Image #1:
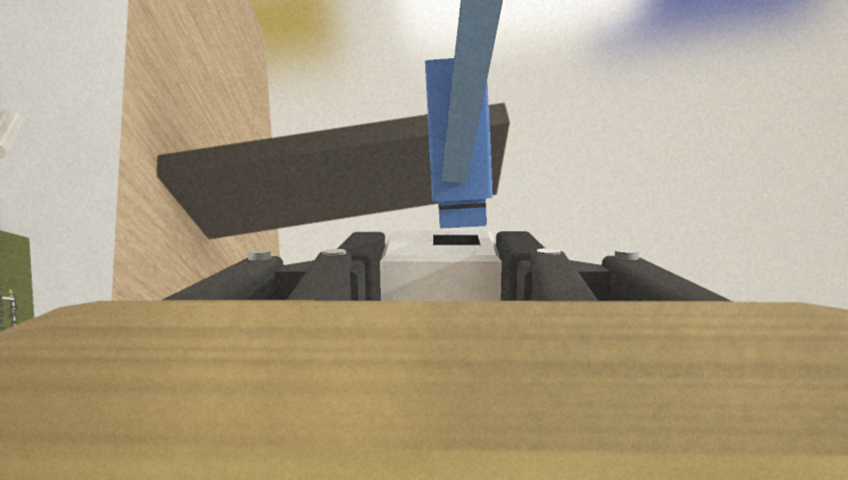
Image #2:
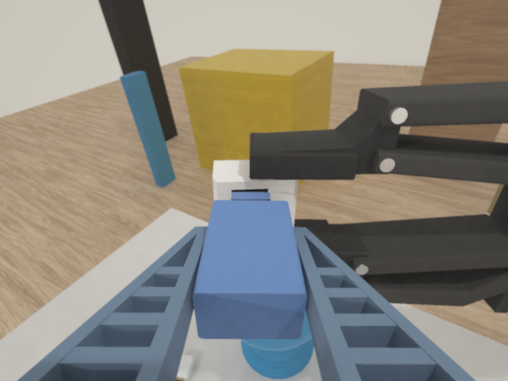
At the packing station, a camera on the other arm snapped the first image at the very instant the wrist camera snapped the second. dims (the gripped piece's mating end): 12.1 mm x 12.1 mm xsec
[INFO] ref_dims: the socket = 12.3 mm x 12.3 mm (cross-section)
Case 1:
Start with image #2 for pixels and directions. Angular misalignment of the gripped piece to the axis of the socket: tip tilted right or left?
Right

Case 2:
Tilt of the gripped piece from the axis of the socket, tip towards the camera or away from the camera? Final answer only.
Towards

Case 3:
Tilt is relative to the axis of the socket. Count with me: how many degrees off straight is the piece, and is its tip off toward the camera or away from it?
2.3 degrees, toward the camera.

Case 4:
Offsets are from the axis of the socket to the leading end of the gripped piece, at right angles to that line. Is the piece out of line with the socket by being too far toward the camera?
Yes

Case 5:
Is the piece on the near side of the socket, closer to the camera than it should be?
Yes
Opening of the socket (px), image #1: [456, 239]
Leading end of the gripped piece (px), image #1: [462, 224]
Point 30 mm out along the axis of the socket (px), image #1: [456, 124]
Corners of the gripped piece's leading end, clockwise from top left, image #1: [440, 223], [482, 220], [485, 226], [440, 228]
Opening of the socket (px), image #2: [249, 205]
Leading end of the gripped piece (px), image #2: [250, 207]
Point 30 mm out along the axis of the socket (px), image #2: [259, 265]
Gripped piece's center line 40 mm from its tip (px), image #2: [249, 313]
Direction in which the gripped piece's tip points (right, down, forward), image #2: [0.00, -0.51, 0.86]
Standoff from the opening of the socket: 4 mm
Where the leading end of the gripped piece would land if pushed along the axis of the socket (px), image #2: [249, 200]
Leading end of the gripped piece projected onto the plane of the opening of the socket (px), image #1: [462, 239]

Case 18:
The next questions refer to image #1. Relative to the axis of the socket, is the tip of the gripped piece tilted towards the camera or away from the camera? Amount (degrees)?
Towards, 4.9 degrees

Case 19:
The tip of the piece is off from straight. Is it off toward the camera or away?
toward
